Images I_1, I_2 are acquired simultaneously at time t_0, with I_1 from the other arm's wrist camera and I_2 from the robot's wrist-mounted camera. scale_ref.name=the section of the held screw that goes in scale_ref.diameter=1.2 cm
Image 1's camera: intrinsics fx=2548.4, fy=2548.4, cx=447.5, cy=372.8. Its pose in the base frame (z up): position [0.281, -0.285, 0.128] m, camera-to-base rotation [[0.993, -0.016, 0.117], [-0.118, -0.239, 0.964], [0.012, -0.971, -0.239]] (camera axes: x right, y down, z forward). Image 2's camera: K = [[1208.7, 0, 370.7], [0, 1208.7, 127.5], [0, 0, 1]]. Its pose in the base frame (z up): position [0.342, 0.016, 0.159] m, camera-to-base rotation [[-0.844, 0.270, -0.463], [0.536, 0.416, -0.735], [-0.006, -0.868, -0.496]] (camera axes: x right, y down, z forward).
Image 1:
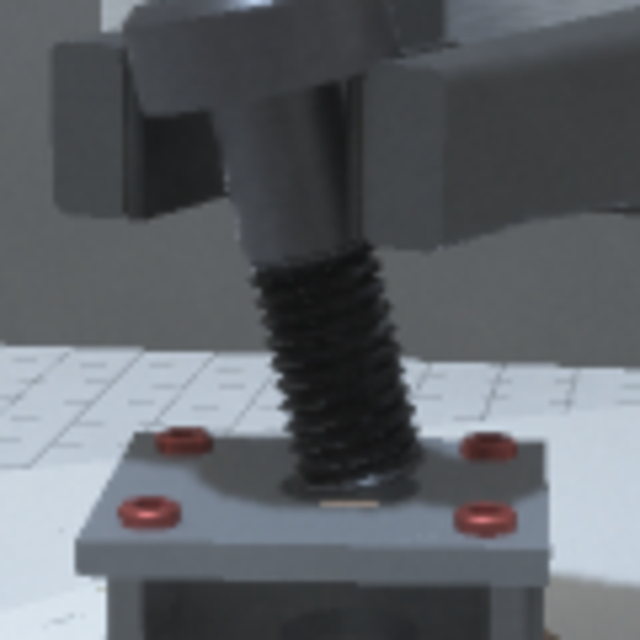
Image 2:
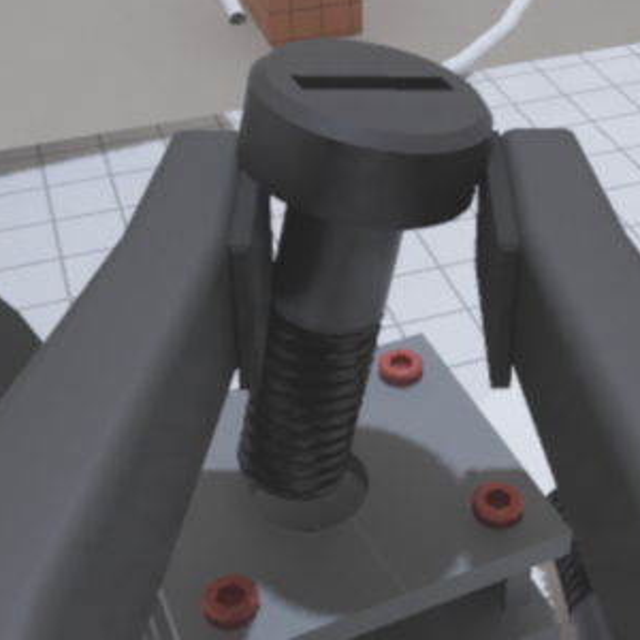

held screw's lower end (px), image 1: (362, 474)
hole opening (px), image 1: (349, 486)
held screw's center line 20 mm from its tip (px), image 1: (312, 258)
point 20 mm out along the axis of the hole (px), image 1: (350, 268)
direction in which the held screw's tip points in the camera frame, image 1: [0.21, 0.95, 0.22]
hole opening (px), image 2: (309, 483)
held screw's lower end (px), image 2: (290, 463)
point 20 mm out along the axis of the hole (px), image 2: (302, 335)
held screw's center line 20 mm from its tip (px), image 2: (325, 306)
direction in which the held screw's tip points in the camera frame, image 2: [-0.20, 0.89, 0.41]
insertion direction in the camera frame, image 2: [0.01, 0.87, 0.50]
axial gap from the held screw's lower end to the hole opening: 1.7 mm
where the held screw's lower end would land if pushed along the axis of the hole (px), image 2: (291, 475)
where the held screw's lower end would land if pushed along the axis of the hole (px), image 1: (362, 492)
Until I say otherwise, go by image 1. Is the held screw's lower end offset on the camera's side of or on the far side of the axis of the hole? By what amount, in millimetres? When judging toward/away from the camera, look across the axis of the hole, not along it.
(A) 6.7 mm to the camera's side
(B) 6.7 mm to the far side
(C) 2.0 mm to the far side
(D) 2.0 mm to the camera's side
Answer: D
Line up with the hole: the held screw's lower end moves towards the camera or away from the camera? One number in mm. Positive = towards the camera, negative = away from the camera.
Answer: -2.0
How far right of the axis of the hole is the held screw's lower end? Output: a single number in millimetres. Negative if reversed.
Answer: 1.2
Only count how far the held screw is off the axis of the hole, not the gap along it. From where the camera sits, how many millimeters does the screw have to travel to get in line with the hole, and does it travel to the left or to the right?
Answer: 1.2 mm, to the left
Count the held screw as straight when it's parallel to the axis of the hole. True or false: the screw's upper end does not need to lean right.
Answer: false
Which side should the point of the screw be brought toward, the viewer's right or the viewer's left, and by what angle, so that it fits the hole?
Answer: The viewer's left, 13°
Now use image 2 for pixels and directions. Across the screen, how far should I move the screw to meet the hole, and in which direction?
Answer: 1.8 mm to the right
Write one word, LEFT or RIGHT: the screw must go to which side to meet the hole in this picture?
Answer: RIGHT
